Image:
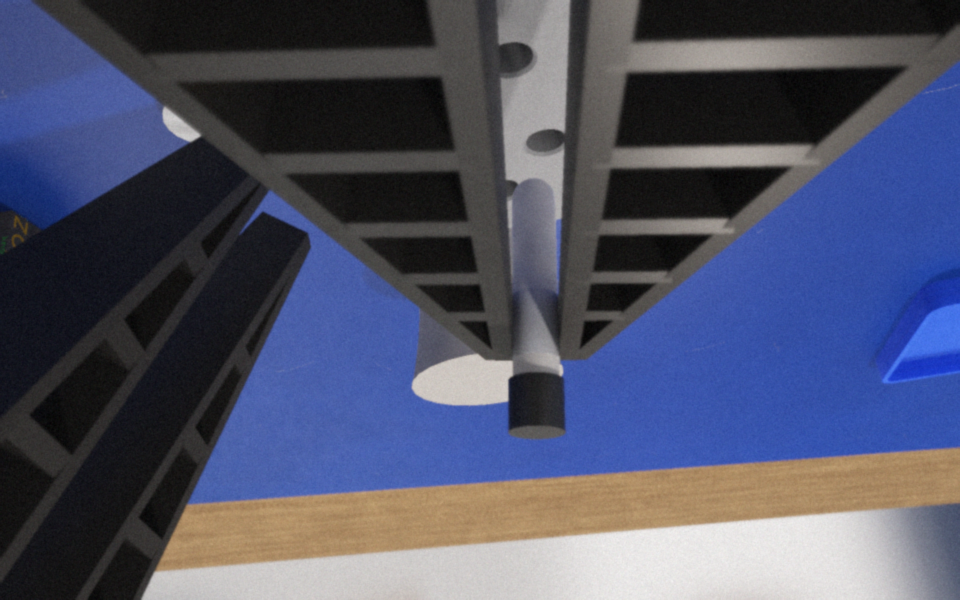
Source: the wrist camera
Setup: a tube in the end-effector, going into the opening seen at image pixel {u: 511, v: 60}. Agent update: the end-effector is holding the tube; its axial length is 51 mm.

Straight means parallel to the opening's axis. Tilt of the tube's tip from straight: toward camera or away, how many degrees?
Toward, 2°
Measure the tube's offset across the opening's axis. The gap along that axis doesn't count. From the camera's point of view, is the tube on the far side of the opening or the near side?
The far side
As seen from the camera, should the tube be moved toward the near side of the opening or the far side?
near
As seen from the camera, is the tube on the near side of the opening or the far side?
far
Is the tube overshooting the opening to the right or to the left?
right
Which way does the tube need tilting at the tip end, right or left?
Left
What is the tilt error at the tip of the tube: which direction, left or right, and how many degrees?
Right, 7°
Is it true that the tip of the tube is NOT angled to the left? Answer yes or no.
yes
